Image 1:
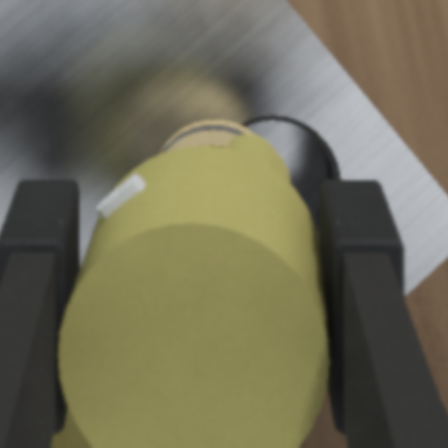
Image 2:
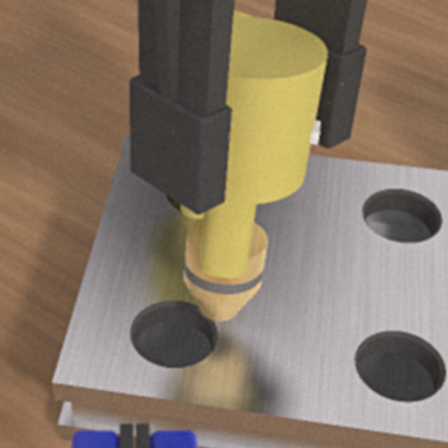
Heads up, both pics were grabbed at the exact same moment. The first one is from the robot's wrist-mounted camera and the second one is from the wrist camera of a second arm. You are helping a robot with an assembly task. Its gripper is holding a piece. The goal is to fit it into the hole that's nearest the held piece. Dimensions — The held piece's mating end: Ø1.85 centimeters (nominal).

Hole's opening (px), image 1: (272, 187)
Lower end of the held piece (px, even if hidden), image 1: (218, 161)
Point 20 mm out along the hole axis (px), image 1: (292, 218)
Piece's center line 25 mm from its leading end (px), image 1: (210, 221)
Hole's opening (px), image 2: (173, 333)
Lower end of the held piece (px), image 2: (218, 309)
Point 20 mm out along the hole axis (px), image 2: (176, 279)
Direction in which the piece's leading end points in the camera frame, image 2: [-0.03, 0.73, 0.69]
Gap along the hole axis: 7 mm
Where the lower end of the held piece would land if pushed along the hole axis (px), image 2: (216, 327)
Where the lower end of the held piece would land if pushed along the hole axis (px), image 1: (213, 152)

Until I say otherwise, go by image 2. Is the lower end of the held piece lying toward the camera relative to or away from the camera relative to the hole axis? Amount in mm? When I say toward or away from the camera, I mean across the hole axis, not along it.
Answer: 3 mm away

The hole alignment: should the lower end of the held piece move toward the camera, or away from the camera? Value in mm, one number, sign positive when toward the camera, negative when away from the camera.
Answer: 3

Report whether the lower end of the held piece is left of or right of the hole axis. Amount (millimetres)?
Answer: 11 mm right

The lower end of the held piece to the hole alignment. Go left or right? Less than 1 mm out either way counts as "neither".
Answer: Left

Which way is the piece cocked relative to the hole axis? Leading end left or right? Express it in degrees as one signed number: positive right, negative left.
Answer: -1.0

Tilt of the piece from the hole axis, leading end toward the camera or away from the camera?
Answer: Toward

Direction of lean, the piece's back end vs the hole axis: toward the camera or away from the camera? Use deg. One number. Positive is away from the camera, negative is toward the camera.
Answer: 10.7

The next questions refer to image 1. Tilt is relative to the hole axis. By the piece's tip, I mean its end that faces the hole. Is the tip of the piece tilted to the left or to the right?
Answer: The tip is tilted to the right.

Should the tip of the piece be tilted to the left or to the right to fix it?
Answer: The tip should be tilted to the left.
